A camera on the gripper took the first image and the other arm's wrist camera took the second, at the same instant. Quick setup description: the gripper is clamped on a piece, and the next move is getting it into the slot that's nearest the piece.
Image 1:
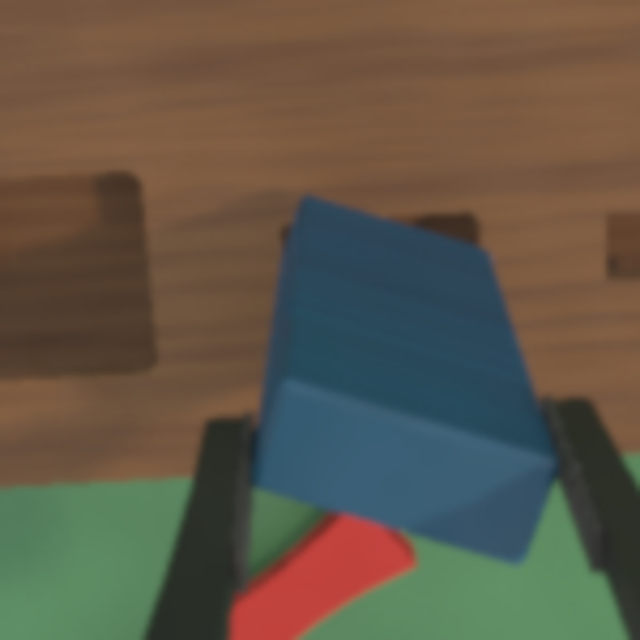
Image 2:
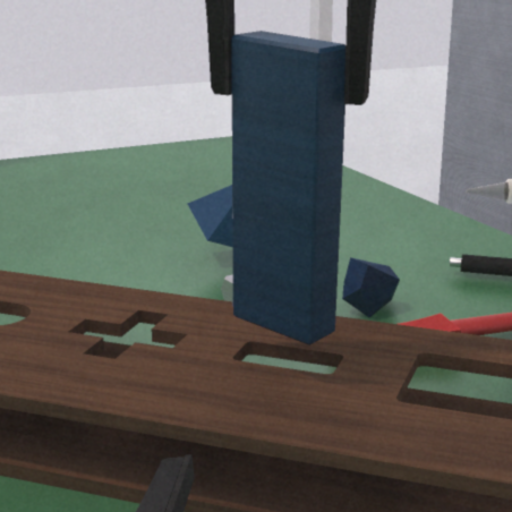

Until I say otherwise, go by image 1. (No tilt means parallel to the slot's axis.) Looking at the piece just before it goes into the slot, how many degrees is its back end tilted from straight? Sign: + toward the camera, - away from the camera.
+2°
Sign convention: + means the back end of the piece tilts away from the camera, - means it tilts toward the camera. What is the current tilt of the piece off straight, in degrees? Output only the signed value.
-2
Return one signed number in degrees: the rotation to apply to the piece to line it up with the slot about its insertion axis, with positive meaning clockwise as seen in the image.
-21
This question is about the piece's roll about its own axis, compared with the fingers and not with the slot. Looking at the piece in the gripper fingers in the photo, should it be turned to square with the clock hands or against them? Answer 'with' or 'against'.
against
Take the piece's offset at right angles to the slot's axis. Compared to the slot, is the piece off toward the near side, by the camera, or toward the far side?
Toward the near side, 4 mm.
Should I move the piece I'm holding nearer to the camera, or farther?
I should move it farther.
